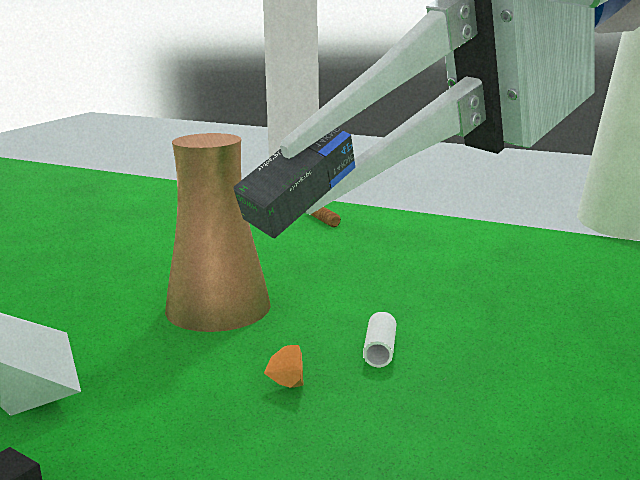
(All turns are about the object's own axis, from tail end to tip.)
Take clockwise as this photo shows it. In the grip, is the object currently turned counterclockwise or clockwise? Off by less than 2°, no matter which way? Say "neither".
Clockwise
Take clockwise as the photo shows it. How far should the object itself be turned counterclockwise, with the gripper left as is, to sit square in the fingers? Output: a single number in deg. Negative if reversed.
+12.7
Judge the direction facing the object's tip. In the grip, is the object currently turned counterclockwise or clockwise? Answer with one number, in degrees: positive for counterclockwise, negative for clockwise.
-12.7
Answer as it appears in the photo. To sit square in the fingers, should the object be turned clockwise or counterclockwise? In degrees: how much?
Counterclockwise, 12.7°
